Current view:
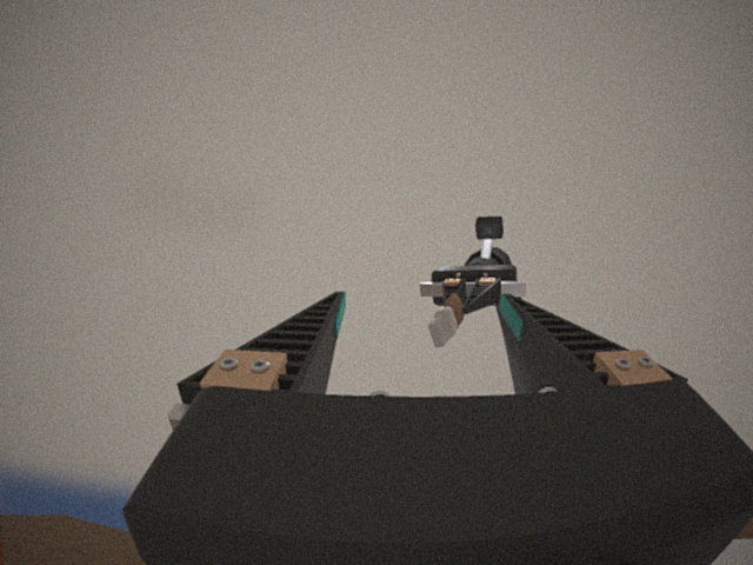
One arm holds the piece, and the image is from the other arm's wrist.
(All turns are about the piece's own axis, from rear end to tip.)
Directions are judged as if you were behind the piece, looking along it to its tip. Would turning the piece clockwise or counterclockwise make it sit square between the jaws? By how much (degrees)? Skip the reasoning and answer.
Counterclockwise, 14 degrees
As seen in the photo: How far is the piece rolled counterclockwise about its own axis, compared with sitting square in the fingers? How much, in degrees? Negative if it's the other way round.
14
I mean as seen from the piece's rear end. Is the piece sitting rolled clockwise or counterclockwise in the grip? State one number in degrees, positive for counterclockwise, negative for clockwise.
-14
